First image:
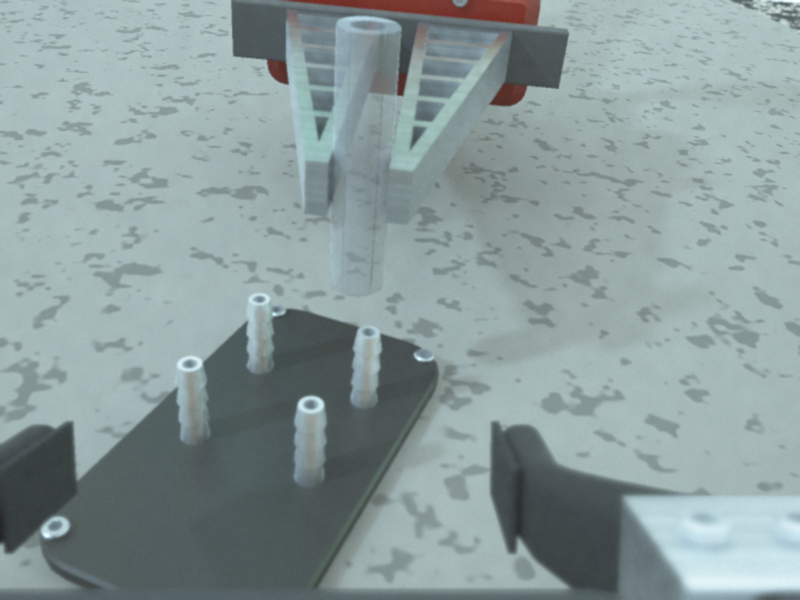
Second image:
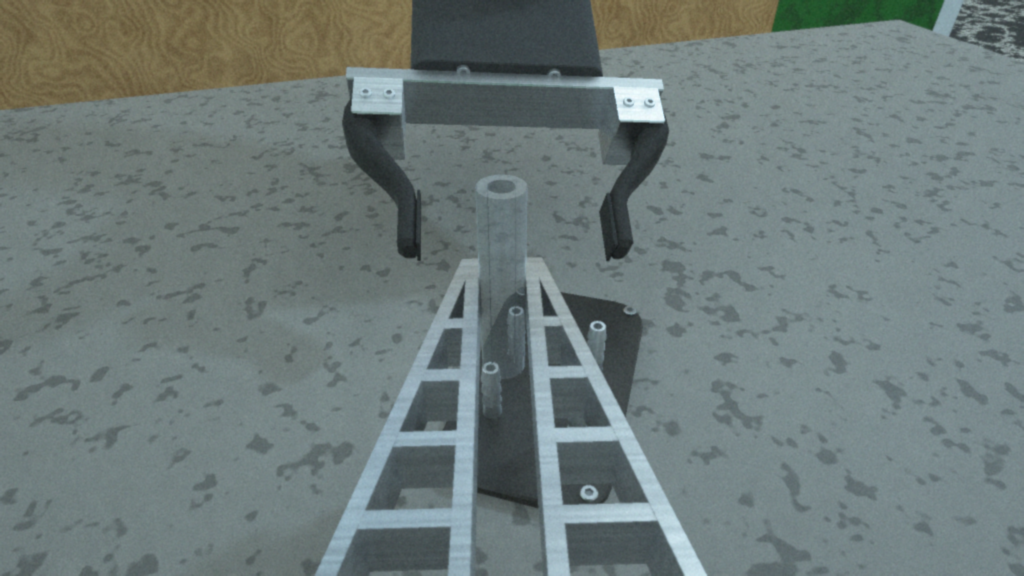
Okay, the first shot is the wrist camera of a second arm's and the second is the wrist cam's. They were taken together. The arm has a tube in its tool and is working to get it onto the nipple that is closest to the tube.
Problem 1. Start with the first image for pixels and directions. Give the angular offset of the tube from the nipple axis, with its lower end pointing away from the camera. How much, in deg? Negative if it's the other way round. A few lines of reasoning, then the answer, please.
If it were straight, the tube would be seen about 58° from end-on
It's seen about 58° from end-on
Its top leans 58 - 58 = 0°
Answer: 0

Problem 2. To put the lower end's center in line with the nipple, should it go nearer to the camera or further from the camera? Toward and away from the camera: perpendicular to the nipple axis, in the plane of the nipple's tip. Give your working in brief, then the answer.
The first image: lower end at (356, 282), nipple at (368, 332)
The second image: lower end at (503, 364), nipple at (490, 367)
Let g be the gap along the axis, d the offset away from the first image's camera, and s the offset to the right in the first image
s ≈ -3.2 mm
In the first image it looks 10.3 mm out along the axis: 0.82 g + 0.57 d + 0.01 s = 10.3
In the second image it looks 0.6 mm out along the axis: 0.7 g - 0.71 d - 0.03 s = 0.6
Solving: g = 7.8 mm, d = 6.9 mm
Answer: nearer

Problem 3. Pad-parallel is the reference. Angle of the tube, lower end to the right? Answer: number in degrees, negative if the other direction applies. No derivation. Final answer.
0

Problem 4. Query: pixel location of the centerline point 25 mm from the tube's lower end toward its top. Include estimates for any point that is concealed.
(361, 173)

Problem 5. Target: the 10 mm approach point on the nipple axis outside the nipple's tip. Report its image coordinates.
(371, 291)

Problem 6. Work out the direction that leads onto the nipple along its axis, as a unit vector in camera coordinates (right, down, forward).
[-0.08, 0.84, 0.54]

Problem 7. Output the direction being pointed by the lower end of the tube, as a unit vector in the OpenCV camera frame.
[-0.07, 0.83, 0.55]

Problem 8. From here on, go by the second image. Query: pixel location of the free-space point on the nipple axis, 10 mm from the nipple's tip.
(489, 342)

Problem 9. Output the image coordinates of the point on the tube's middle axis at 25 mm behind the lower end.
(502, 290)

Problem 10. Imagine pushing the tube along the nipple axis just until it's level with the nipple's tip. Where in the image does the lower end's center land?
(504, 384)

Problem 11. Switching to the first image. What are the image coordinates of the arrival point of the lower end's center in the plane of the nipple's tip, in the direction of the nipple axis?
(354, 312)
